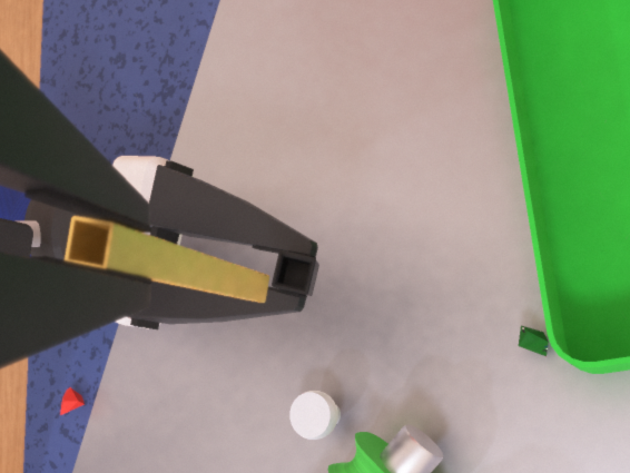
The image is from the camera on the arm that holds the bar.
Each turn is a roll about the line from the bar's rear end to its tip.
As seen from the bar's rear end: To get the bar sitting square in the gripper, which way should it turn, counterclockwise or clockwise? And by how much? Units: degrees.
counterclockwise, 11.3°
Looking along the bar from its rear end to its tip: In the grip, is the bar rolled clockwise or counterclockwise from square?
clockwise
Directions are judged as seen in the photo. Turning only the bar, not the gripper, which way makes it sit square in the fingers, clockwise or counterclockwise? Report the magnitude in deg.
counterclockwise, 11.3°
